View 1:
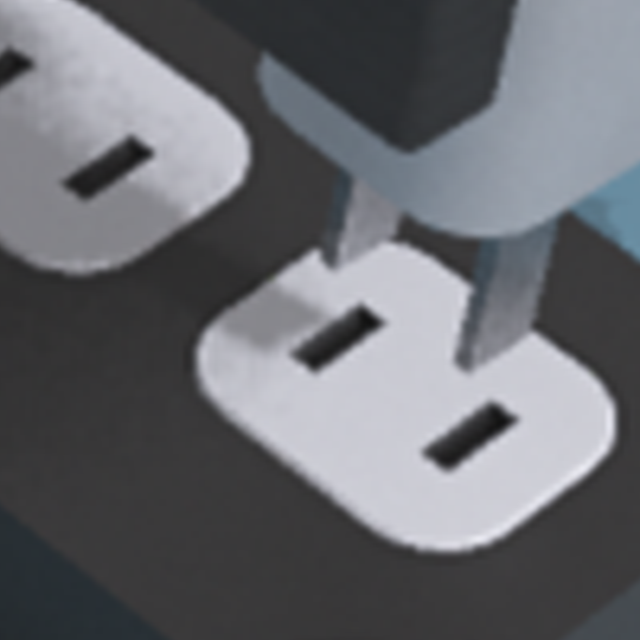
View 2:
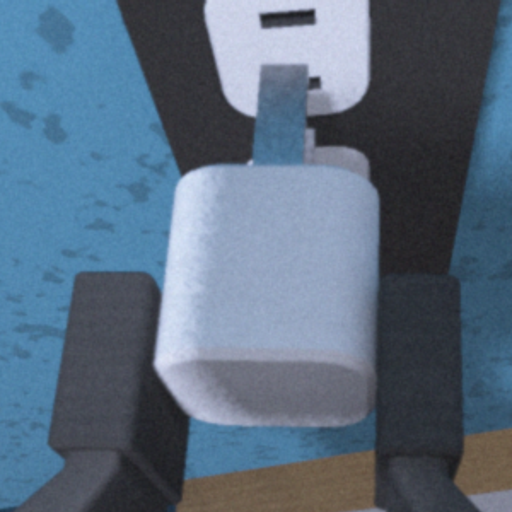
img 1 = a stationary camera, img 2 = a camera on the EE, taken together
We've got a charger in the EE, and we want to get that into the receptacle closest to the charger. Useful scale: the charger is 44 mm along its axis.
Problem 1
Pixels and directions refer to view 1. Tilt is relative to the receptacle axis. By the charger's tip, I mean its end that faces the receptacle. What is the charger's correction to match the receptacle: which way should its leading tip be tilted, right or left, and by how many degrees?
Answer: Right, 5 degrees
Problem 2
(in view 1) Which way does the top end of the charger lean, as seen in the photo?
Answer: Right
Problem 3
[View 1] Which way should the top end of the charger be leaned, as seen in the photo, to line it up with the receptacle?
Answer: Left
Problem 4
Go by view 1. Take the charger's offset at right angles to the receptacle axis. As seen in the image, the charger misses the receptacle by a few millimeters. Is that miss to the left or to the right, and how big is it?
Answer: To the right, 1 mm
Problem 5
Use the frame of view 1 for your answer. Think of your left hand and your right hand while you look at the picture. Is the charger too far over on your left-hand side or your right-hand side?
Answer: It's too far over on the right-hand side.
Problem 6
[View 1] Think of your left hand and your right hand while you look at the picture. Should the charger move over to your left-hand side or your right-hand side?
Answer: It should move over to the left-hand side.
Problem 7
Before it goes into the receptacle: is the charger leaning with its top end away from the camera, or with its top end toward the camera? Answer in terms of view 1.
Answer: away
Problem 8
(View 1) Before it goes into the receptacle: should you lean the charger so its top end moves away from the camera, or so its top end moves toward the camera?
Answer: toward
